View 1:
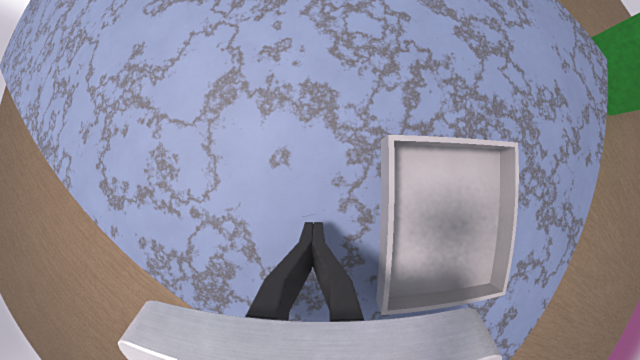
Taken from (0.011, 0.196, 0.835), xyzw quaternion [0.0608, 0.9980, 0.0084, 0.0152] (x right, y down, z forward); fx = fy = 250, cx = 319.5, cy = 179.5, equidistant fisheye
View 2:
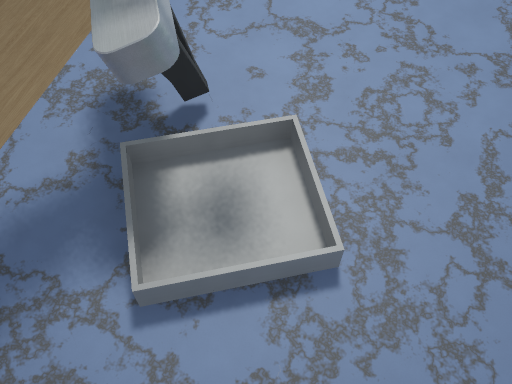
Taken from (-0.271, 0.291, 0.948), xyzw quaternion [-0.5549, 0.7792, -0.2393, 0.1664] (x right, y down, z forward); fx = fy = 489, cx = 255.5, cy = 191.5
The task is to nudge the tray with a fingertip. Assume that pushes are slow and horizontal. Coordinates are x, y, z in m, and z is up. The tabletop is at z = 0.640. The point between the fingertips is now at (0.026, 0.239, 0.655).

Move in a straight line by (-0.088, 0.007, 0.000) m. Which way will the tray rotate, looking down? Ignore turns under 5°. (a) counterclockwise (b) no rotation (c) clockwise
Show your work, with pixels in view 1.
The push goes from (314, 235) to (428, 228).
In view 1, it goes mostly right.
The center of mass is at (451, 223). Projected to the push's height, it's at (455, 225).
The push's line passes through the center of mass.
Pushing right, through the center of mass, slides it with almost no turn.
Answer: b
